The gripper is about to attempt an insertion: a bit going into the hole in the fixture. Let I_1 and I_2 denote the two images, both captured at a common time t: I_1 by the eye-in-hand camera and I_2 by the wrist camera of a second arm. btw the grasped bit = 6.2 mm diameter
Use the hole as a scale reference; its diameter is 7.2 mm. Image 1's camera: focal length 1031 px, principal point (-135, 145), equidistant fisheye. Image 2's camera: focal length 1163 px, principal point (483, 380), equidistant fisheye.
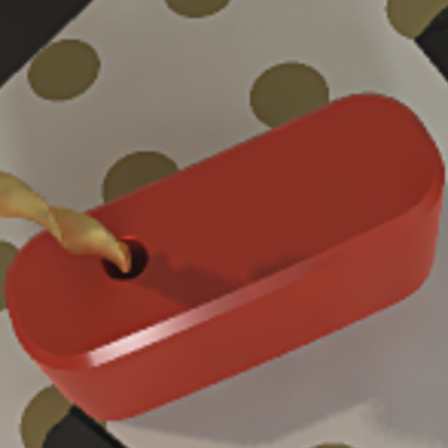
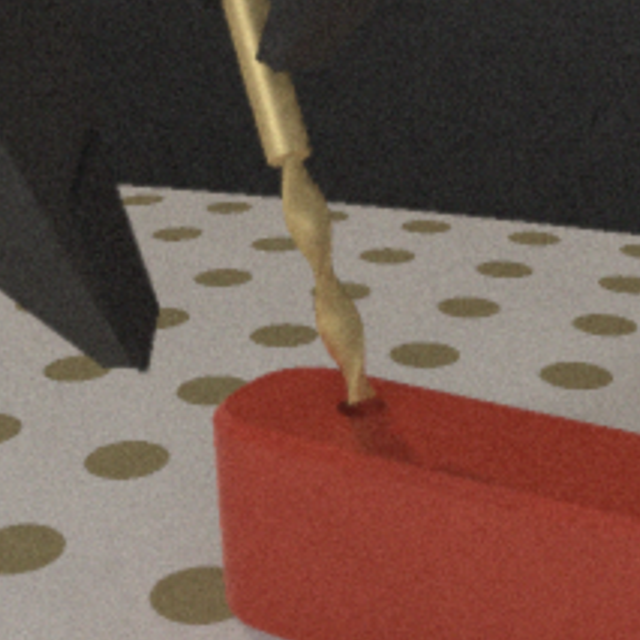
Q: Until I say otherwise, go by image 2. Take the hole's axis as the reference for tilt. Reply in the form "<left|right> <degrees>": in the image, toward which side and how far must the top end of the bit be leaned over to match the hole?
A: right 17
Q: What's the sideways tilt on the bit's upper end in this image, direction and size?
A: Left, 17°
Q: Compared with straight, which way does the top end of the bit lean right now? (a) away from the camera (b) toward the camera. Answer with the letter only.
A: a
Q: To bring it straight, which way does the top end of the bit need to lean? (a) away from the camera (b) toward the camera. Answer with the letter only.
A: b
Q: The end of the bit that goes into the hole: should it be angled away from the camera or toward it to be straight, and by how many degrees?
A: Away from the camera, 21°
